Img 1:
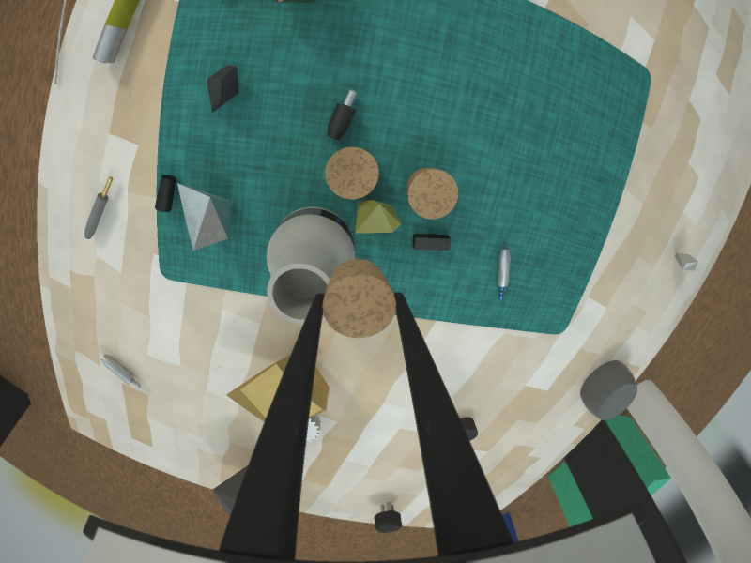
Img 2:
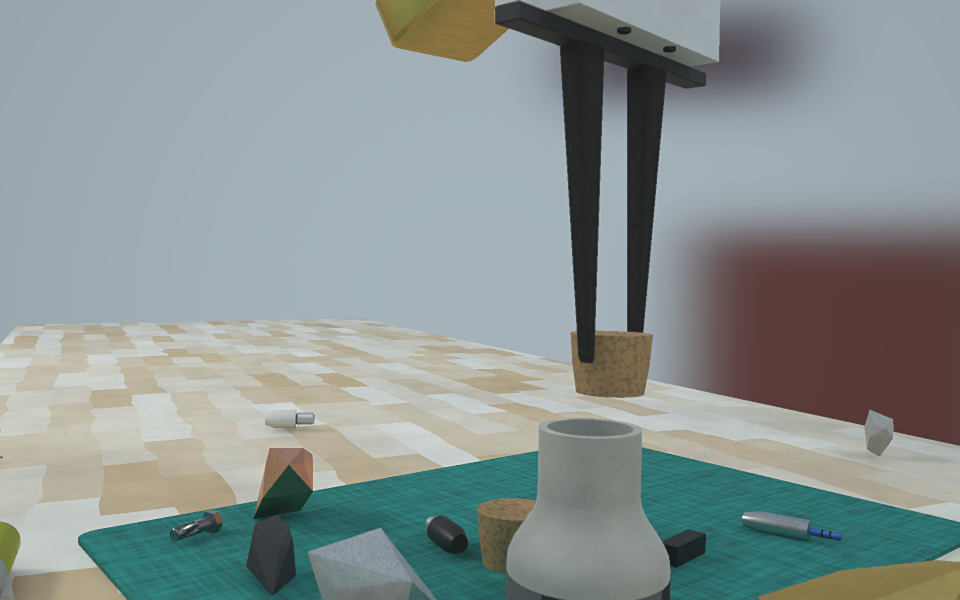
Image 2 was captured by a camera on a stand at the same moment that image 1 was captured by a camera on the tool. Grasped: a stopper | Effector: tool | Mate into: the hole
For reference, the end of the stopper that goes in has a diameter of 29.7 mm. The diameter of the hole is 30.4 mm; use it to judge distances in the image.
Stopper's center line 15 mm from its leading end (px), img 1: (358,298)
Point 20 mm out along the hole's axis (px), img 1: (295,315)
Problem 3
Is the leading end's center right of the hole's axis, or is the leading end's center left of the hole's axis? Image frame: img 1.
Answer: Right
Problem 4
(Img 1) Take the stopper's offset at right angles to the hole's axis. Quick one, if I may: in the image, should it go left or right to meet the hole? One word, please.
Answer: left
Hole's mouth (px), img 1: (300,295)
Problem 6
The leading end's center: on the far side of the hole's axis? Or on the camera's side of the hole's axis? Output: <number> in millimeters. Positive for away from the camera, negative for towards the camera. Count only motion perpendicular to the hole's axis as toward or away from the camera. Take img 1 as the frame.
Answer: -14.9
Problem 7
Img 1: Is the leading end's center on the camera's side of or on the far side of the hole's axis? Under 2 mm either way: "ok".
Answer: Camera's side
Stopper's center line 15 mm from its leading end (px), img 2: (610,354)
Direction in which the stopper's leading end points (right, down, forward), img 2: [-0.02, 1.00, 0.03]
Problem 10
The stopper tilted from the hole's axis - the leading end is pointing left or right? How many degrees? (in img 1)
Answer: 1.1° left
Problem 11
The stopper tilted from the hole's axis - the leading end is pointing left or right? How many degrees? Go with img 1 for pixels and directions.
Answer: 1.1° left
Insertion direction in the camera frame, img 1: [-0.06, -0.45, 0.89]
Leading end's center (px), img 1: (357,283)
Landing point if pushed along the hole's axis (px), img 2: (609,412)
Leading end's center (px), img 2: (609,392)
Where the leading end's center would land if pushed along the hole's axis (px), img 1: (357,276)
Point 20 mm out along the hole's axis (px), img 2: (591,371)
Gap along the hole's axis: 7.8 mm
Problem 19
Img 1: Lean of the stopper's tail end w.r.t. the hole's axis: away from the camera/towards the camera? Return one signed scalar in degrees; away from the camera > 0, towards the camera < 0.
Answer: -0.5
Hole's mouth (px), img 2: (590,427)
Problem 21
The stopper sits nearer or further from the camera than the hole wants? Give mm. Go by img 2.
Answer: Further, 30.5 mm.
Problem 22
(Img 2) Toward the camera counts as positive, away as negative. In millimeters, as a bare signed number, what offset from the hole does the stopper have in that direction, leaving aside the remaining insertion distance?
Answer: -30.5
